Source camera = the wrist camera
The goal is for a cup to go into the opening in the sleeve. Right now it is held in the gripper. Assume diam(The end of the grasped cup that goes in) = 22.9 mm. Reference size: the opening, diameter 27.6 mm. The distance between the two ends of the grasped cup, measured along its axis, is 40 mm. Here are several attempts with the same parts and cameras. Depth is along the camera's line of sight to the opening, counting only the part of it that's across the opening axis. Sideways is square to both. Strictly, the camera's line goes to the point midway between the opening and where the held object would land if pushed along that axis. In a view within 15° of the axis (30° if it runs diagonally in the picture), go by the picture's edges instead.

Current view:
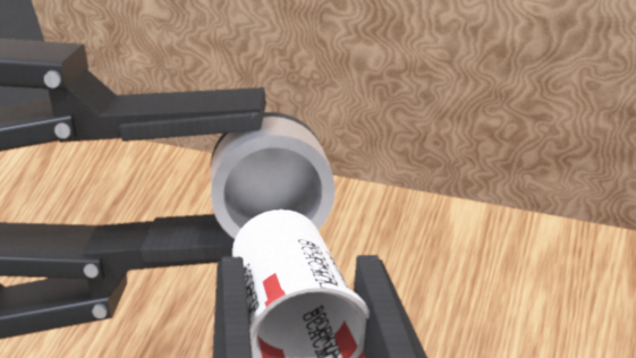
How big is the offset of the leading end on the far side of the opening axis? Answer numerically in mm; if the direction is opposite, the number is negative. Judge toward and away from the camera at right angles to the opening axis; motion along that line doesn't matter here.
+5.6

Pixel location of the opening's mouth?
(272, 194)

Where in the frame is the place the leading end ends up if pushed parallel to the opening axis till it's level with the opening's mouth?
(269, 213)

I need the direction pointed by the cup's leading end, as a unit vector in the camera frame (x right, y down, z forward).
[-0.06, -0.49, 0.87]

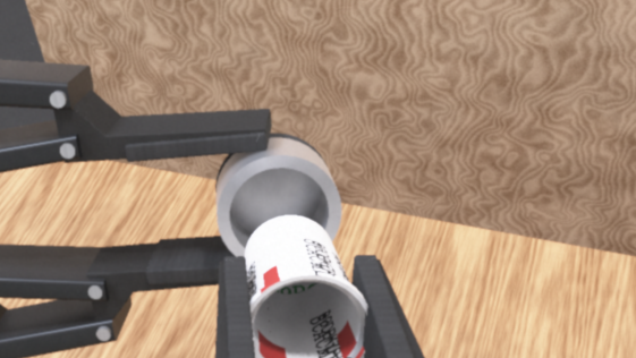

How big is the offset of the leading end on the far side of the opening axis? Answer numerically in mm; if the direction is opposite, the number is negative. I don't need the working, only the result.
+4.2

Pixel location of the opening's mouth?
(278, 214)

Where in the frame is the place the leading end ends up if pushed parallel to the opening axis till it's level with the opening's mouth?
(282, 228)

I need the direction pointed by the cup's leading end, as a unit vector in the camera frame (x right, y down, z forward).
[0.05, -0.40, 0.92]

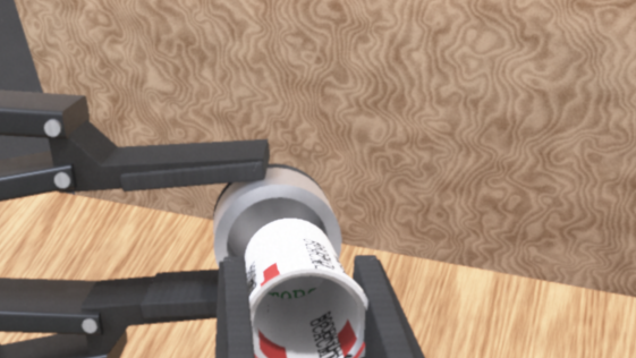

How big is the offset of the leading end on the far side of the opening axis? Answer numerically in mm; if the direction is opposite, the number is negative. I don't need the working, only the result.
+0.6

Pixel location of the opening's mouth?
(277, 245)

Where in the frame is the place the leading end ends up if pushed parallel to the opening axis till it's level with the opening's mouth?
(284, 245)

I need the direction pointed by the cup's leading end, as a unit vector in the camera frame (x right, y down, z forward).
[0.05, -0.35, 0.94]

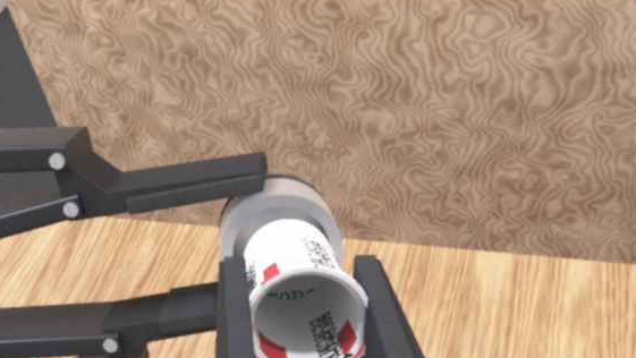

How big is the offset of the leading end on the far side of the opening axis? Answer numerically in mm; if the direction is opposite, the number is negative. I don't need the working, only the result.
-4.6

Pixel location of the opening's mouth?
(281, 253)

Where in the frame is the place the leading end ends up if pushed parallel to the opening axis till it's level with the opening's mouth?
(281, 237)

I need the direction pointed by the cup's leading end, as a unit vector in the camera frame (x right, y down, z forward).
[0.04, -0.34, 0.94]

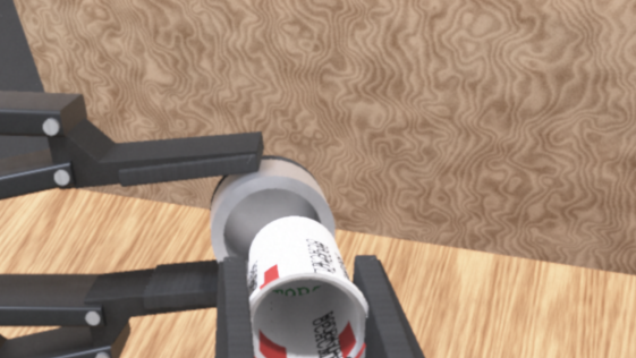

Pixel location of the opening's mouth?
(272, 235)

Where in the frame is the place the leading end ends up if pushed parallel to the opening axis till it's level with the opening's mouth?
(286, 234)

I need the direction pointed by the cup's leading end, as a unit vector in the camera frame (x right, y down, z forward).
[0.08, -0.38, 0.92]

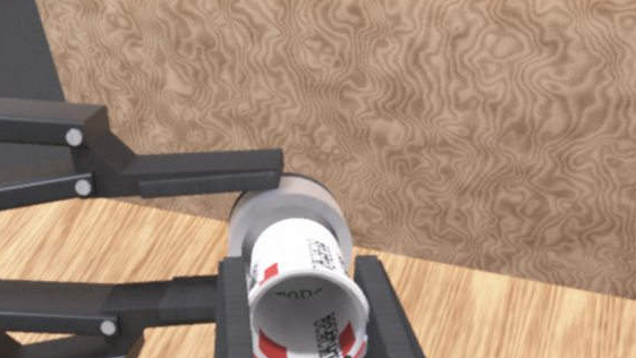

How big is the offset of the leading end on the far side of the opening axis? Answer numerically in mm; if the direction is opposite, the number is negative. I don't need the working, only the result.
-4.3

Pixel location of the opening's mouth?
(290, 252)

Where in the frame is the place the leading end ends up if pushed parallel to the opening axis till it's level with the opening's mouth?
(290, 237)

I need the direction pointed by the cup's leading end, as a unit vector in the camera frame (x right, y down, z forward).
[0.10, -0.35, 0.93]

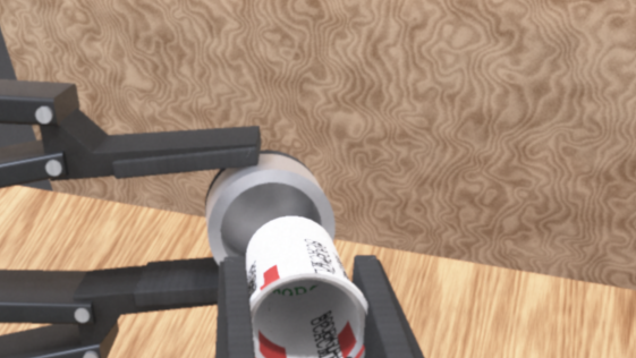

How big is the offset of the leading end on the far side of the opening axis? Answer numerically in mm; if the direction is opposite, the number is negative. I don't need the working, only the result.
+4.2

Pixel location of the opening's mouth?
(271, 231)

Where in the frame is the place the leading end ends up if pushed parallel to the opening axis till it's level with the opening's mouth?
(284, 241)

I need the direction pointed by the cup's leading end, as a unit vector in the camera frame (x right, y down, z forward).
[0.06, -0.38, 0.92]

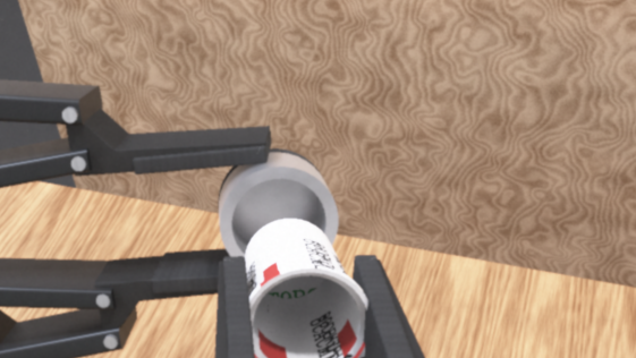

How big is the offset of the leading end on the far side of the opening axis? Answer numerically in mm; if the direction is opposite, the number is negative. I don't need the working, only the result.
0.0

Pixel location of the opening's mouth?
(278, 223)

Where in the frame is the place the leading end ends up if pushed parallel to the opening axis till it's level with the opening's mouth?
(278, 223)

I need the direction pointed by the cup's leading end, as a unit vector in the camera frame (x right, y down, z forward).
[0.05, -0.35, 0.94]
